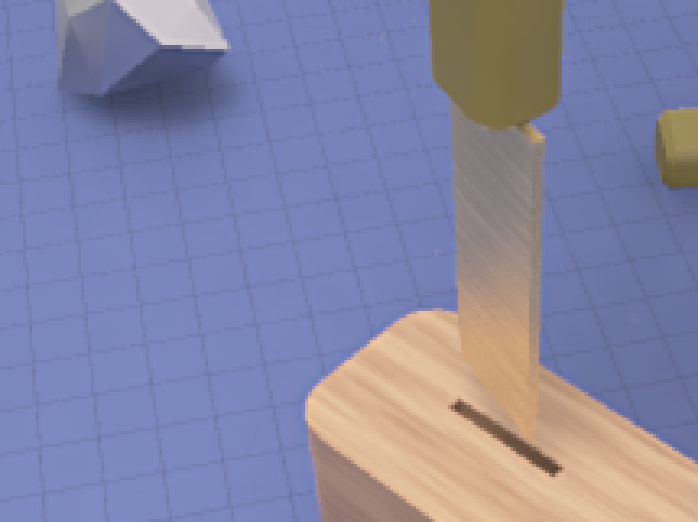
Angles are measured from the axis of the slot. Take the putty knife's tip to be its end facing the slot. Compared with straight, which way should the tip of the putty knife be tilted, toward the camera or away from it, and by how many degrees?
Away from the camera, 2°
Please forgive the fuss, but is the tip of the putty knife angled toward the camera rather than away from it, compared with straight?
Yes
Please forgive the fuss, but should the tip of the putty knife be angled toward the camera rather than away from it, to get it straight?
No
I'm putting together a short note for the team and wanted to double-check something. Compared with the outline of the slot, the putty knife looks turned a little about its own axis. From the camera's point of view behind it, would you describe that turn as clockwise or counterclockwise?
Clockwise
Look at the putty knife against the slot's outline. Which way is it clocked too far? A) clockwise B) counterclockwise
A
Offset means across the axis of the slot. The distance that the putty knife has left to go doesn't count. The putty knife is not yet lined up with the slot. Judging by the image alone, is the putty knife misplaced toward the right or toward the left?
Toward the left
